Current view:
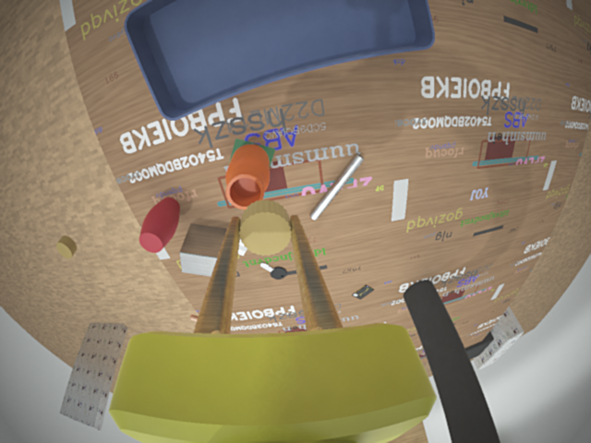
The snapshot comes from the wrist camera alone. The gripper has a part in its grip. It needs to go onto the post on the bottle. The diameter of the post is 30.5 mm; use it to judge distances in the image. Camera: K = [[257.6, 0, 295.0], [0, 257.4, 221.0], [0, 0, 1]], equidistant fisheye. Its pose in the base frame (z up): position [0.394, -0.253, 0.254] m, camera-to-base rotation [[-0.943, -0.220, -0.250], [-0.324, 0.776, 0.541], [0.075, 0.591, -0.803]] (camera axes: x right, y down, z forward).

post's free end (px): (245, 192)
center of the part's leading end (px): (265, 221)
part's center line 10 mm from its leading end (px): (265, 228)
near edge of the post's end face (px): (246, 175)
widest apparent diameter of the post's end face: 37 px
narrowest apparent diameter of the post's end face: 34 px
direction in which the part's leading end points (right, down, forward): [-0.11, -0.51, 0.85]
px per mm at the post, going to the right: 1.3
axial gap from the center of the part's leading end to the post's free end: 21.5 mm
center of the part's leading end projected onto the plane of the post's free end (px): (265, 207)

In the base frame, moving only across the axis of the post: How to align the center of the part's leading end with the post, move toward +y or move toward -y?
-y

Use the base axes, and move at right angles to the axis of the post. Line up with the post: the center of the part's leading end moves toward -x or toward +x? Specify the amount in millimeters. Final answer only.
18.8 mm +x

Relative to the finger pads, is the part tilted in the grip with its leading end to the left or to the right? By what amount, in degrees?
0 degrees

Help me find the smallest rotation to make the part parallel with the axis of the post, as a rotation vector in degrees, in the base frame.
[0, 0, 0]

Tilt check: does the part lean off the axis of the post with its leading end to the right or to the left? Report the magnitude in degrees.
0 degrees

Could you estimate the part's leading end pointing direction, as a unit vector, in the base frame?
[0.00, 0.10, -1.00]

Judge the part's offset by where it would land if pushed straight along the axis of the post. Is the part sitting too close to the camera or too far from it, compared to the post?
Too far

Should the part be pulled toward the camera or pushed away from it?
pulled

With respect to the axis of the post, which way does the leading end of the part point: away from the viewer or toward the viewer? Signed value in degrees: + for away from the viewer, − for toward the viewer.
0
